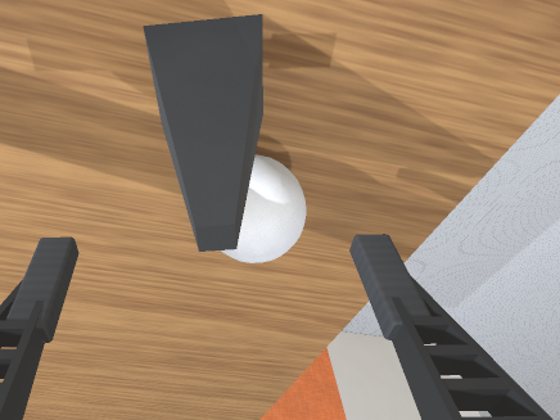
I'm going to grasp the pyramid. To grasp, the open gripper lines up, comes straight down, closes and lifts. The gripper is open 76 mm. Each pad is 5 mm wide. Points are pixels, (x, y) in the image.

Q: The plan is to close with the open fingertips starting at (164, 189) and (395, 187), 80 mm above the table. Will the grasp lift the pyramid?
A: Yes
